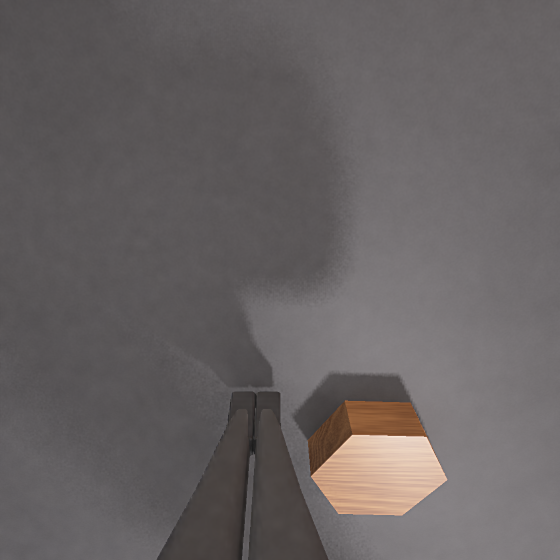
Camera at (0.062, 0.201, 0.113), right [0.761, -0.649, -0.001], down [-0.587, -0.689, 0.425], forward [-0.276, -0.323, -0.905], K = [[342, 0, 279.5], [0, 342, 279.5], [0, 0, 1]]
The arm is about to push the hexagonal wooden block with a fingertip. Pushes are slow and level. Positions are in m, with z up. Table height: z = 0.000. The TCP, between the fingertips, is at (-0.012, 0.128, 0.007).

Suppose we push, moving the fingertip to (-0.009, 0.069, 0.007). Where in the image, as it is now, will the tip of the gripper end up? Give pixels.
(347, 469)

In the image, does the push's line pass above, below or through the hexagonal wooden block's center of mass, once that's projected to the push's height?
Below it

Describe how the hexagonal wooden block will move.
It slides, and turns counterclockwise by about 40° (seen from above).
